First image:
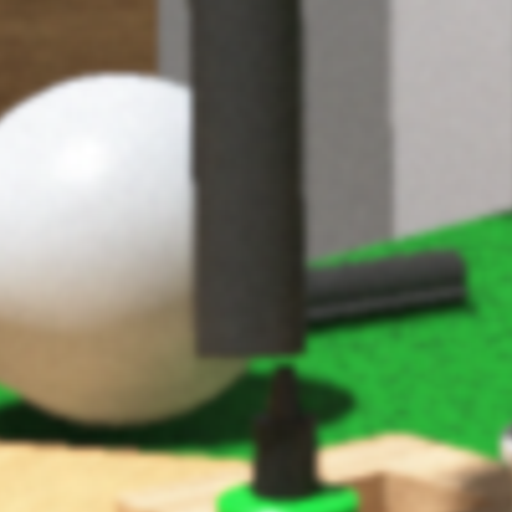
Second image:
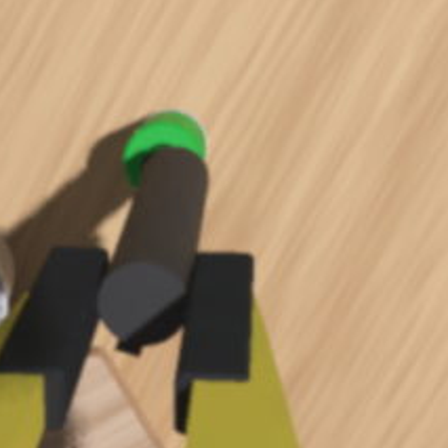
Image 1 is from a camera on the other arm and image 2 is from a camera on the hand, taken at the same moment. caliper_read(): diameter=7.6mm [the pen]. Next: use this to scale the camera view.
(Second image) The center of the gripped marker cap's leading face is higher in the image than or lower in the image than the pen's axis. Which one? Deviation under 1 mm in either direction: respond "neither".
neither
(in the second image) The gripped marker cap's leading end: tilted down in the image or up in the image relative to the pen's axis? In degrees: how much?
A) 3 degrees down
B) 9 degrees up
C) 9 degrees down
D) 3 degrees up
B
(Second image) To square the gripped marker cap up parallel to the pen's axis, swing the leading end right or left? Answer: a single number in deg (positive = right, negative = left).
-1
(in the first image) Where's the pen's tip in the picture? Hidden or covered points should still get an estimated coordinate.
(284, 365)
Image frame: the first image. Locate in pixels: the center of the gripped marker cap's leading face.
(251, 356)
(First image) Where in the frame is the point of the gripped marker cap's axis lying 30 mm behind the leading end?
(246, 70)
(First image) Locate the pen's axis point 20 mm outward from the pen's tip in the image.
(281, 177)
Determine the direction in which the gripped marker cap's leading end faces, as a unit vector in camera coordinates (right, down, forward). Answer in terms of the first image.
[0.01, 0.99, 0.14]
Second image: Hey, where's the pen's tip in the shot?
(157, 172)
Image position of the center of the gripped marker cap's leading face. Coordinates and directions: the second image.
(176, 177)
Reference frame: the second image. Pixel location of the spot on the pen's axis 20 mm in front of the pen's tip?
(148, 190)
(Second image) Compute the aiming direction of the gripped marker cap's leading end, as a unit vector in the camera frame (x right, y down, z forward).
[0.02, -0.26, 0.97]
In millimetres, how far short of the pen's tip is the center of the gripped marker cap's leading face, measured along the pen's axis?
1.0 mm
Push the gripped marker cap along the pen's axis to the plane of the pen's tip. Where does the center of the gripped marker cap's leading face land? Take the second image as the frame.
(176, 176)
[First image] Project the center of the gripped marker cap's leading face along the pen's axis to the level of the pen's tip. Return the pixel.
(251, 366)
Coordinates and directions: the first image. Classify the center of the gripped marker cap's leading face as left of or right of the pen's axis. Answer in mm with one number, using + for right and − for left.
-3.5
